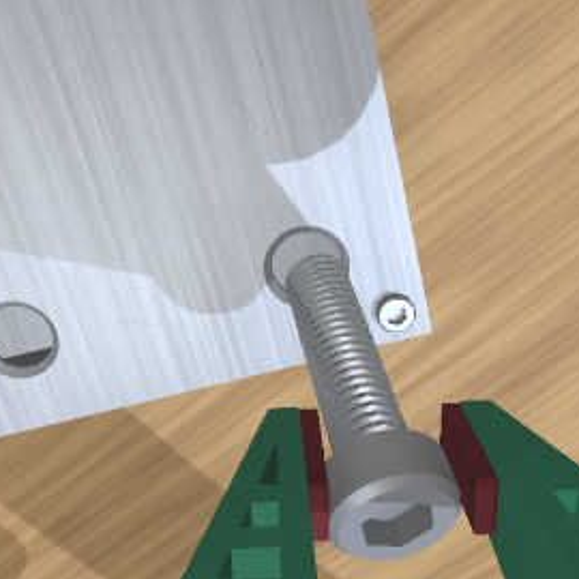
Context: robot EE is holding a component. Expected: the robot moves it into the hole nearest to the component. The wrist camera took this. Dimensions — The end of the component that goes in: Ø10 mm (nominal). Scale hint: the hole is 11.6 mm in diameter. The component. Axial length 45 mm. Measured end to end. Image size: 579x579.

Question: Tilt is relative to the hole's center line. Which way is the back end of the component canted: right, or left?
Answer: It's canted right.

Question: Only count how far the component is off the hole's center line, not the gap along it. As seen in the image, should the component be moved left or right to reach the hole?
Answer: Left

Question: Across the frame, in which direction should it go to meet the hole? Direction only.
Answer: left

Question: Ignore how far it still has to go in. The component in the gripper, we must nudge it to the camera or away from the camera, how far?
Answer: Away from the camera, 0.7 mm.

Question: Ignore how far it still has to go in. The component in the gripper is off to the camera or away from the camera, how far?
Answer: To the camera, 0.7 mm.

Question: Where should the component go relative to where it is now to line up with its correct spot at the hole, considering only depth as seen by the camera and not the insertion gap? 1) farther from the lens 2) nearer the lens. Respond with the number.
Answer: 1

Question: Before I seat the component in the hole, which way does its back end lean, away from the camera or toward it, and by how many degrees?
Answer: Away from the camera, by 20 degrees.

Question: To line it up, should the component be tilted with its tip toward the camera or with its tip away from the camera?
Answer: Tilt it 20° with its tip away from the camera.

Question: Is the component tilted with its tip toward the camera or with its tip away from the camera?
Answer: It's tilted 20° with its tip toward the camera.
